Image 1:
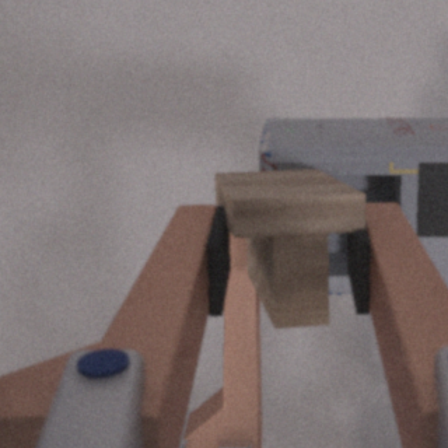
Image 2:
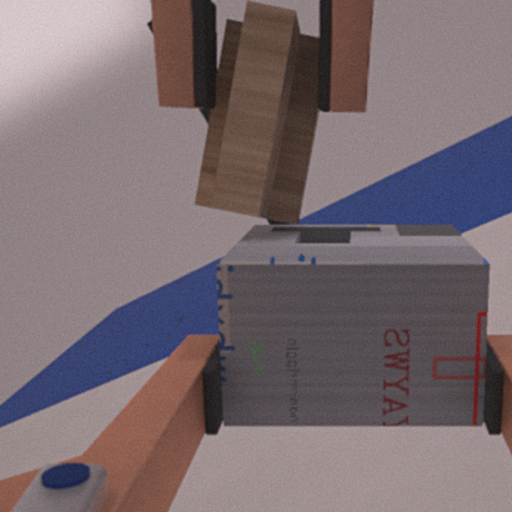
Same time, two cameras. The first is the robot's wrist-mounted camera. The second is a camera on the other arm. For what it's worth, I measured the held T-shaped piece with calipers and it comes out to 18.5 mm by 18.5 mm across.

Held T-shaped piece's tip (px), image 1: [267, 222]
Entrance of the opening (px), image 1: [346, 226]
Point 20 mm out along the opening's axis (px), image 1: [352, 267]
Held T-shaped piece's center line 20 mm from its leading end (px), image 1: [286, 244]
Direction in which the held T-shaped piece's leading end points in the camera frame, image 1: [-0.18, -0.10, 0.98]
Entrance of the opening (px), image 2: [324, 234]
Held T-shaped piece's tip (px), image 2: [242, 214]
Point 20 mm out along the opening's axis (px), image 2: [323, 114]
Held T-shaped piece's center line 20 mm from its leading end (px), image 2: [263, 98]
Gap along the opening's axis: 3.3 mm
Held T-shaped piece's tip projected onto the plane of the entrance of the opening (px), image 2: [243, 232]
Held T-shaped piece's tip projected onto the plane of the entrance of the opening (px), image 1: [268, 216]
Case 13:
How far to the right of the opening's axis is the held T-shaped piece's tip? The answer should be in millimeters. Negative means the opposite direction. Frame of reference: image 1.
-14.3
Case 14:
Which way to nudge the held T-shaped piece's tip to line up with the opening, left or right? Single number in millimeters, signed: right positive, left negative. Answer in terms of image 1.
14.3
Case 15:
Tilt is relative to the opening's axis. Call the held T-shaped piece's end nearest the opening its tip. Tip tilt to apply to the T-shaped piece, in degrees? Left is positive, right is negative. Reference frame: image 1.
-11°
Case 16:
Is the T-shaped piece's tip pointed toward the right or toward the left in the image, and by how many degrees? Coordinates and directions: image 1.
Toward the left, 11°
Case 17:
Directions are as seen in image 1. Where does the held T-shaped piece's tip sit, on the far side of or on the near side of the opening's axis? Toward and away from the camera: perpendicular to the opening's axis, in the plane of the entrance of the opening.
Near side
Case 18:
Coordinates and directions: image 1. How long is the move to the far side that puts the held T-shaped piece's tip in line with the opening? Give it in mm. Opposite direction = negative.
1.9
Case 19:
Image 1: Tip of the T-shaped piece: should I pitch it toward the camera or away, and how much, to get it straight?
Toward, 9°
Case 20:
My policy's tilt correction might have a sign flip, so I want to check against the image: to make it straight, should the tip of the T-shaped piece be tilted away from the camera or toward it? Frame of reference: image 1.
The tip should be tilted toward the camera.
